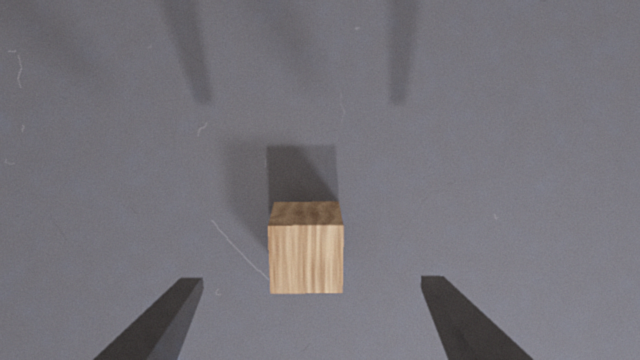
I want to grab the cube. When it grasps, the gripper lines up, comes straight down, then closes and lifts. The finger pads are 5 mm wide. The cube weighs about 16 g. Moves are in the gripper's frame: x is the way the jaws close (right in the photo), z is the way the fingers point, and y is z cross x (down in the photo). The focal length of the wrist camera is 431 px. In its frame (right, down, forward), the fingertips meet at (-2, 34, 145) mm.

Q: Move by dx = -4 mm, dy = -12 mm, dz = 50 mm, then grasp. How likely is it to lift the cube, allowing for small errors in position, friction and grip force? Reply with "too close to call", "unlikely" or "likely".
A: too close to call
